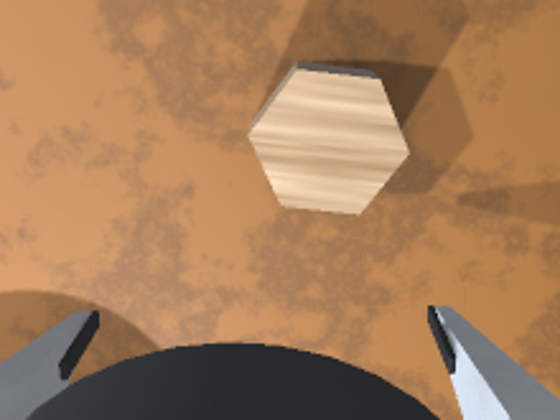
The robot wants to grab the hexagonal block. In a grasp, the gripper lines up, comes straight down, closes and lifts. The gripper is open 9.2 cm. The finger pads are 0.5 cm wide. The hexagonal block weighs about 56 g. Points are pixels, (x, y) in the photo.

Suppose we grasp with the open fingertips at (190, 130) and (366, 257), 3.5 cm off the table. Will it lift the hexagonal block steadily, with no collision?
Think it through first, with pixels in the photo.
Way in: clear.
Between the pads: nothing. They close 0.3 cm short of it.
Answer: No
